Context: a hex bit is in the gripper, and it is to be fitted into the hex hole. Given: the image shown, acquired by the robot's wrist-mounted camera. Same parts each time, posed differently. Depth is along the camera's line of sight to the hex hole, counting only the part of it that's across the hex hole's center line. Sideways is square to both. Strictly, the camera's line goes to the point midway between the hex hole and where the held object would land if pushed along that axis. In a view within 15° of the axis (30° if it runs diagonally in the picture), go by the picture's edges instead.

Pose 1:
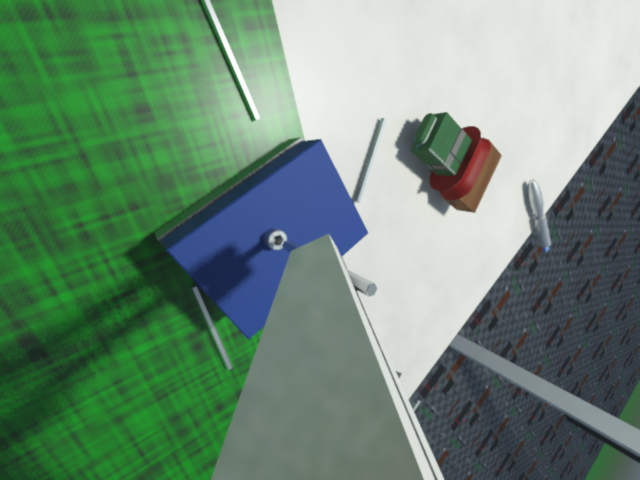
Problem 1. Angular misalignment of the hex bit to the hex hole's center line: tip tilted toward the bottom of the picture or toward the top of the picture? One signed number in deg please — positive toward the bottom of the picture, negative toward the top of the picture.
0

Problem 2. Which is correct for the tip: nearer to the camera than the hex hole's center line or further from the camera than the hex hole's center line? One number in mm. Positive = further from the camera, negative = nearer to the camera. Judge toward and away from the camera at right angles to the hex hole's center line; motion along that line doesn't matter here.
0.0

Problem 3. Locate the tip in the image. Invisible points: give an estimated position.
[286, 244]

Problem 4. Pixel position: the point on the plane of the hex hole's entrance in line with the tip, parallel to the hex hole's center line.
[278, 240]

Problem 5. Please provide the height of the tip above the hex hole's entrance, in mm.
8.5 mm

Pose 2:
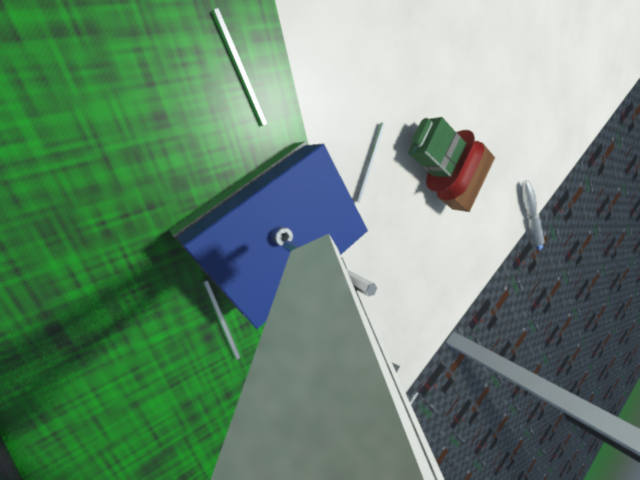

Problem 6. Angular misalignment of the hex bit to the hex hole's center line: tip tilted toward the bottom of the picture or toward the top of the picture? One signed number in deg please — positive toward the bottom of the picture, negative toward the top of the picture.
0

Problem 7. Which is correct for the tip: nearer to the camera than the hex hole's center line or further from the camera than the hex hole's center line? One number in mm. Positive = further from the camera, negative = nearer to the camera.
-6.9

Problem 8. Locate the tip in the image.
[286, 244]

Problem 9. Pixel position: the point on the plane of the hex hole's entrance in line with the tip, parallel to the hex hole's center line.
[270, 236]

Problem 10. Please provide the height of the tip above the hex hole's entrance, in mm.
18.0 mm

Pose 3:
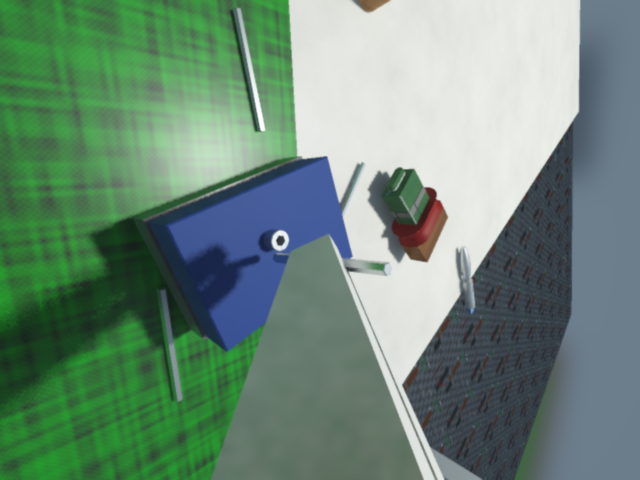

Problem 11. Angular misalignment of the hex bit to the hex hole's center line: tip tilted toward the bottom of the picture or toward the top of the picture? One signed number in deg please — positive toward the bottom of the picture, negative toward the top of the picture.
5

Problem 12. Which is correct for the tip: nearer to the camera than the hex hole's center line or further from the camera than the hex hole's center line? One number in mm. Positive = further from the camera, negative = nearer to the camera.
-2.3

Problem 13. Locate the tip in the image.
[276, 257]

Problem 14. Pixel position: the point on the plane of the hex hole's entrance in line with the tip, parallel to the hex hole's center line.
[272, 256]

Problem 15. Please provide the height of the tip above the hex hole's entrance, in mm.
2.8 mm
